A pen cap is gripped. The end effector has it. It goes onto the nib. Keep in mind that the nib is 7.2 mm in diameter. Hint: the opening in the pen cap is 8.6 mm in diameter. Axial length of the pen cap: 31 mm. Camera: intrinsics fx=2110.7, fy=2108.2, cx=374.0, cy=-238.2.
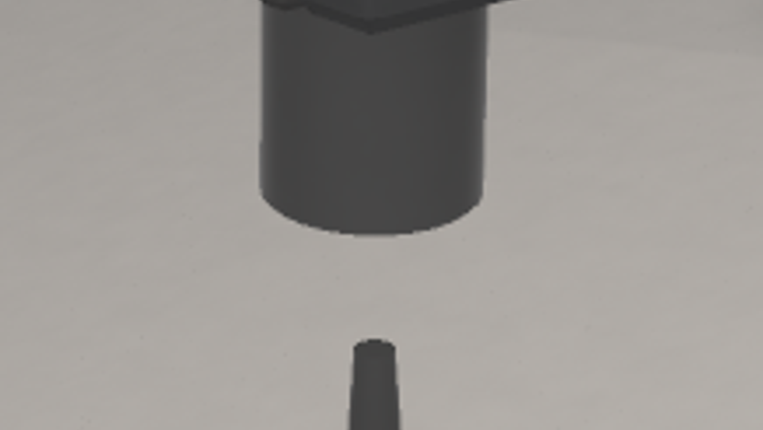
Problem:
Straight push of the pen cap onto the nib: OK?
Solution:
Yes. It's lined up and straight, so push it straight on.
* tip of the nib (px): [374, 348]
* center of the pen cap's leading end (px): [371, 192]
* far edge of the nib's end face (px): [374, 339]
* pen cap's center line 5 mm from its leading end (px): [373, 100]
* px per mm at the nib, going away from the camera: 8.6
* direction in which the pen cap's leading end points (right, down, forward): [-0.02, 0.98, 0.19]
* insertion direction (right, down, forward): [0.00, 0.98, 0.17]
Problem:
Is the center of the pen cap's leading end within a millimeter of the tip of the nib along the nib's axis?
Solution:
no
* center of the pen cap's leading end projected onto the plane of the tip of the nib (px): [371, 347]
